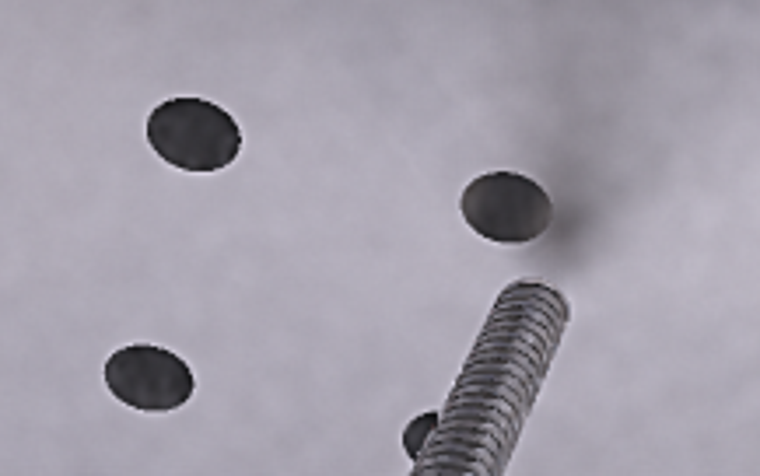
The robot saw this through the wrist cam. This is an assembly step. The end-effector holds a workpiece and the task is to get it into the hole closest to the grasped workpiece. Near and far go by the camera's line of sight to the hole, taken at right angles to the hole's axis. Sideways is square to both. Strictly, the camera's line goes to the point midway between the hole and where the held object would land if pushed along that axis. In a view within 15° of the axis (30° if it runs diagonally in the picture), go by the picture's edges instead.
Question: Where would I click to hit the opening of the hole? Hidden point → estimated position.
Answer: (506, 208)
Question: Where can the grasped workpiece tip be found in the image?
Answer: (534, 307)
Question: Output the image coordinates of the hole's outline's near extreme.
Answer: (520, 174)
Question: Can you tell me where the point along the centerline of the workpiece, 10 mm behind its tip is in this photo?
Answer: (465, 455)
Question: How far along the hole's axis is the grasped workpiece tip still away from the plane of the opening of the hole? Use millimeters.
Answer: 2.2 mm
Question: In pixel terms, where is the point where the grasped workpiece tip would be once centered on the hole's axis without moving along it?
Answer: (493, 238)
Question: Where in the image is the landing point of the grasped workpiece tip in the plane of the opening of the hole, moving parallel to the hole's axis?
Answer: (546, 275)
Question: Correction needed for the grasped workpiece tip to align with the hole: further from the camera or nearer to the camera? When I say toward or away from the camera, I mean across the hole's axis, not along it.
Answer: Nearer
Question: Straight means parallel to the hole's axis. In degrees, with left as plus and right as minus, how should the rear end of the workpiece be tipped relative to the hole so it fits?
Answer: -2.8°
